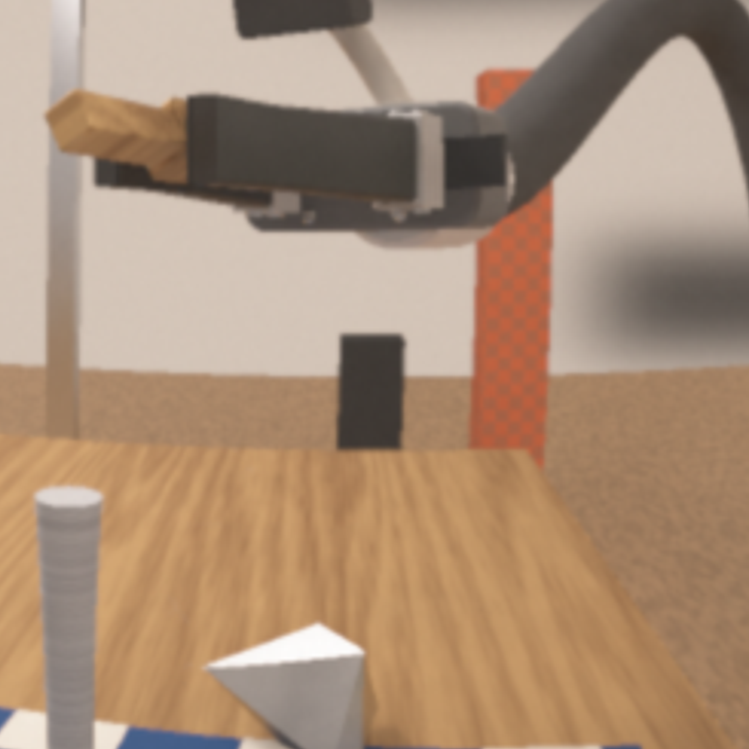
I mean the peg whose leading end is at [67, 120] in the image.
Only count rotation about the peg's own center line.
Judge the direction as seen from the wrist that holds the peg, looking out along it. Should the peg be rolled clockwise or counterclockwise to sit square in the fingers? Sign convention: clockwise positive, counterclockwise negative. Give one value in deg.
-30
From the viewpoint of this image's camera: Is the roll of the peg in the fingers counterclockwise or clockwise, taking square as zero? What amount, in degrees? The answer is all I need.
30° counterclockwise
